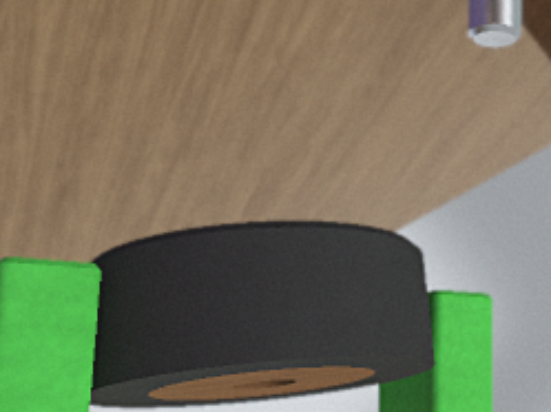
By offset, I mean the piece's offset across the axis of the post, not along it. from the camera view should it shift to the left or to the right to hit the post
to the right
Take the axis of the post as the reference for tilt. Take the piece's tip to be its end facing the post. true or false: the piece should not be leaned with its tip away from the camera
true
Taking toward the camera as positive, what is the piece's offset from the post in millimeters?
-10 mm
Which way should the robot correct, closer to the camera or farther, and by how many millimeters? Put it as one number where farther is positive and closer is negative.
-10 mm
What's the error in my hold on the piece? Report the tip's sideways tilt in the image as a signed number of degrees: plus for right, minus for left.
-6°
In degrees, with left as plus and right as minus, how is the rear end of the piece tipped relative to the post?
-6°
